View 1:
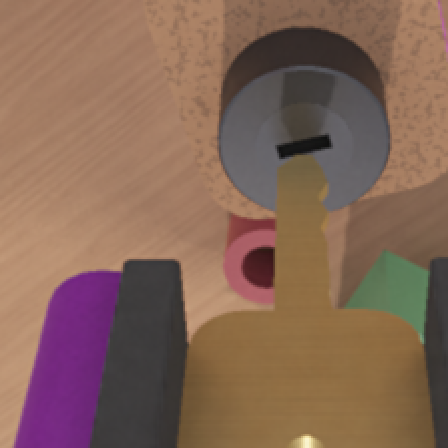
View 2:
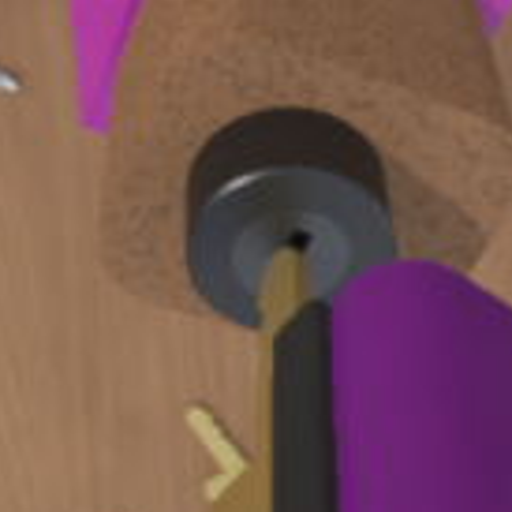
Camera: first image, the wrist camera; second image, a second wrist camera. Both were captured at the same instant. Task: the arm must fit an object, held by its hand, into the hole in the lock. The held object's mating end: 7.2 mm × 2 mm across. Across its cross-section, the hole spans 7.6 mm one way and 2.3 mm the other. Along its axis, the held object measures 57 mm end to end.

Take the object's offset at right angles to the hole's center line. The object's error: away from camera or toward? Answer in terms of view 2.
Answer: Toward the camera.

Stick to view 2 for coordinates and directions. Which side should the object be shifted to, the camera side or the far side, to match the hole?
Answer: The far side, 1 mm.

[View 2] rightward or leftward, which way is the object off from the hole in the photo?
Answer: leftward

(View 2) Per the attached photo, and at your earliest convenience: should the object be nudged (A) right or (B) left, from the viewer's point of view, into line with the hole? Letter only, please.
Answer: A

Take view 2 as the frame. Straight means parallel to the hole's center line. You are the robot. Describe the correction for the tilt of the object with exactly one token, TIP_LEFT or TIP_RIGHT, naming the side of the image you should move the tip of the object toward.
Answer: TIP_LEFT

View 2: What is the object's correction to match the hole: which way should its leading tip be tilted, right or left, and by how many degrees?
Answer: Left, 2.3 degrees

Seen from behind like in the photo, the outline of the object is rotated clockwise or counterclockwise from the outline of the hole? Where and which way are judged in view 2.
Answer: clockwise

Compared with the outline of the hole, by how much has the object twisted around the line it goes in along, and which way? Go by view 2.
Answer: Clockwise, 13.5°.

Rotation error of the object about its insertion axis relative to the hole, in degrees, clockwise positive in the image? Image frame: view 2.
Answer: +13.5

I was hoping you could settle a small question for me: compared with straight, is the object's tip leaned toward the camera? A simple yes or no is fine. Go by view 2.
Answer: No

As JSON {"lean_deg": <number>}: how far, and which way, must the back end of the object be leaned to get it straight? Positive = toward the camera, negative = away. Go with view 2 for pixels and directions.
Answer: {"lean_deg": -3.4}

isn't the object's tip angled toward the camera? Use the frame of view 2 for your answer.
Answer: no
